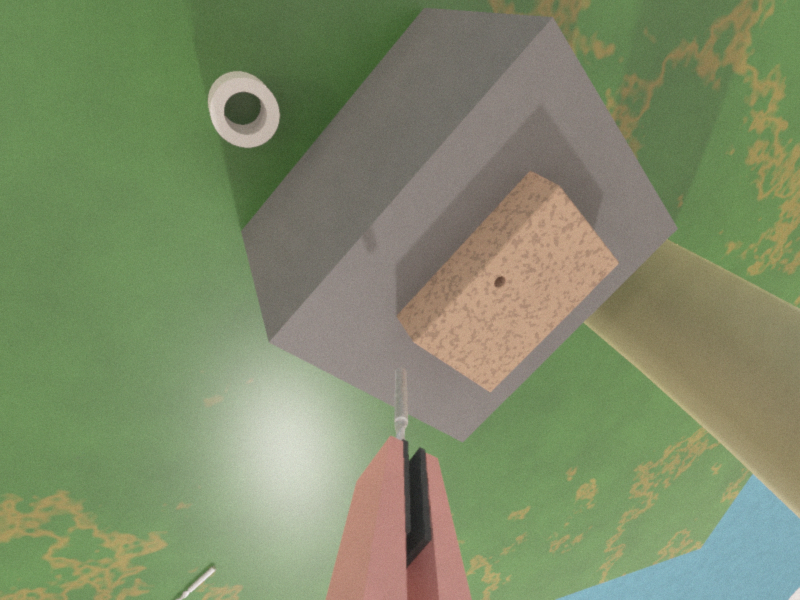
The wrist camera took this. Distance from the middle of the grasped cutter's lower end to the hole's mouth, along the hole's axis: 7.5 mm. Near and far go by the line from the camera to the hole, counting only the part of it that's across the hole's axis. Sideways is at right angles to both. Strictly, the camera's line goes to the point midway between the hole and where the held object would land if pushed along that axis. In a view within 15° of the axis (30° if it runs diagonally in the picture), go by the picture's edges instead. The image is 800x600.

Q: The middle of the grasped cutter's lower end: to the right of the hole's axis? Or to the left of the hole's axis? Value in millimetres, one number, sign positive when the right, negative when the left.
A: -40
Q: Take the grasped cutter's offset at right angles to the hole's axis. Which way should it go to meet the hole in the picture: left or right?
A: Right
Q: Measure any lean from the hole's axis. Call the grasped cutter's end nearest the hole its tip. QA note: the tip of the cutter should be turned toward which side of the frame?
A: Left
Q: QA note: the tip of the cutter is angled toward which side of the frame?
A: Right
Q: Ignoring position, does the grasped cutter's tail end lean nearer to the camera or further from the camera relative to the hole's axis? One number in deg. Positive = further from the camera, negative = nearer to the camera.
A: -19
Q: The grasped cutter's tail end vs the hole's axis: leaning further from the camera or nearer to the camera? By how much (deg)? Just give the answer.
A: 19° nearer
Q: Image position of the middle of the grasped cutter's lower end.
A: [400, 371]
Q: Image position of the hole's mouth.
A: [500, 282]
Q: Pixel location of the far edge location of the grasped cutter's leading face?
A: [404, 376]
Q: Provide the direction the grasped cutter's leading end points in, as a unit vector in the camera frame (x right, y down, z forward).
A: [0.00, -0.39, 0.92]
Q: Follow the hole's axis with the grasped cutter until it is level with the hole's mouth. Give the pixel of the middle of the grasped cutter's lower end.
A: [392, 356]
